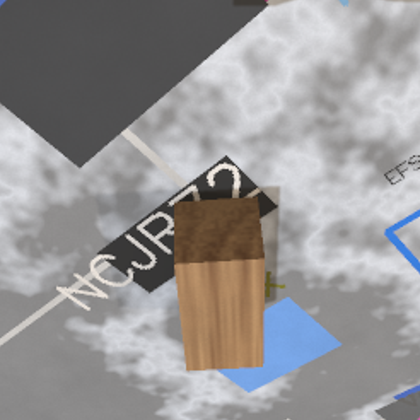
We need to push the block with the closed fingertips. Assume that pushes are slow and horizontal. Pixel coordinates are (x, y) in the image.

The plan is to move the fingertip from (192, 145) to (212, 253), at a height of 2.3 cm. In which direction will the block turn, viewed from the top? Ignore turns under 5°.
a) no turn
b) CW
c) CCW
a
